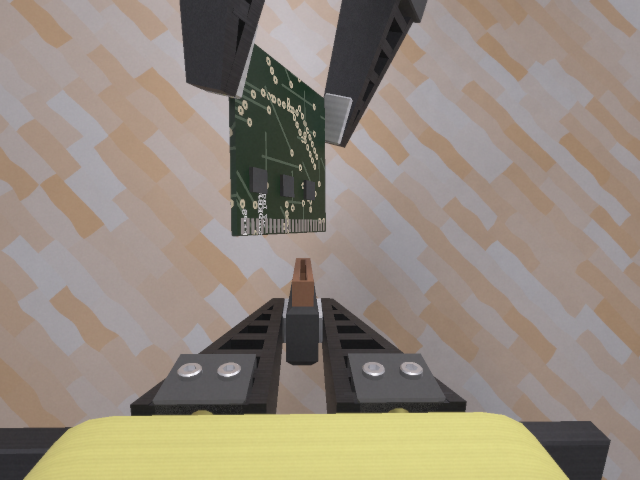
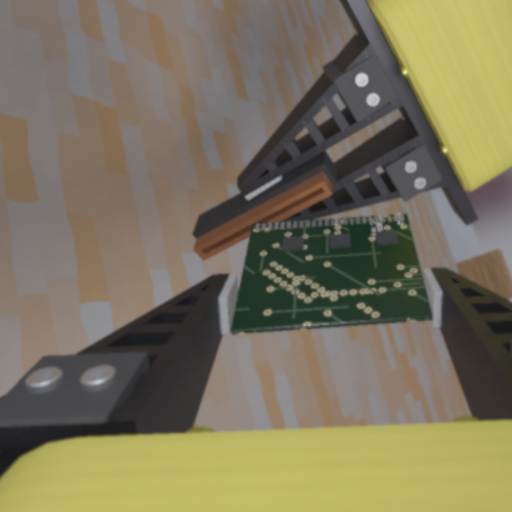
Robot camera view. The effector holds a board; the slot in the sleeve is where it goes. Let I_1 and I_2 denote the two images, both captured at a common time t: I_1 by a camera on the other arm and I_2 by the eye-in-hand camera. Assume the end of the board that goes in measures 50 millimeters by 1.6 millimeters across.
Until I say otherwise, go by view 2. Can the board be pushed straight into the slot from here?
Not yet. Swing the board's rear end 2° closer to the camera, pivoting on its leading end. Turn it 26° counterclockwise, as seen from its rear end. Move the board 22.9 mm left and 11.1 mm farther from the camera. Then guide it straight in.
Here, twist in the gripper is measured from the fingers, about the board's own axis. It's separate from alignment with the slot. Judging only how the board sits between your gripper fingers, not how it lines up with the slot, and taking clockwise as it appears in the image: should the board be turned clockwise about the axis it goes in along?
Yes
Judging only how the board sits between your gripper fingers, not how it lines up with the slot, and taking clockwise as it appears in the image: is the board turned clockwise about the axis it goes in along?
No
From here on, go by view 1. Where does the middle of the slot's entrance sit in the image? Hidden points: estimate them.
(303, 267)
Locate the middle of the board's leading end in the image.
(288, 233)
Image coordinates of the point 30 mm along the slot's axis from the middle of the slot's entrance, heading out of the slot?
(303, 180)
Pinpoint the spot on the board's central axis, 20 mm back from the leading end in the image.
(287, 161)
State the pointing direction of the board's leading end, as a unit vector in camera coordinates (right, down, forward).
[0.01, 1.00, 0.04]
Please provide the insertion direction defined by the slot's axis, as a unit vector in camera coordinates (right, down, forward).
[-0.01, 1.00, 0.07]
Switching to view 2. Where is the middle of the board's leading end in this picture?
(329, 220)
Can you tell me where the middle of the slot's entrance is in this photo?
(261, 222)
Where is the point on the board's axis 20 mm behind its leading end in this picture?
(330, 260)
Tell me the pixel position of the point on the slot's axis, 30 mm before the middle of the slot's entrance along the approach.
(252, 278)
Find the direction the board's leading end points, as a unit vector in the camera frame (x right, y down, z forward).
[-0.05, -0.53, 0.85]
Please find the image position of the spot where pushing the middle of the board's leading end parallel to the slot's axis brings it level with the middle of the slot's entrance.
(328, 199)
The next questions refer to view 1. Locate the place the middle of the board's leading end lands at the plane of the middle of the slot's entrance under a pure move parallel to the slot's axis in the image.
(288, 280)
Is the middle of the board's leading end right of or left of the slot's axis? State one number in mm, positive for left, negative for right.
4.5
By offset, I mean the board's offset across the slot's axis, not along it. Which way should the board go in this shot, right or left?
It should go right.
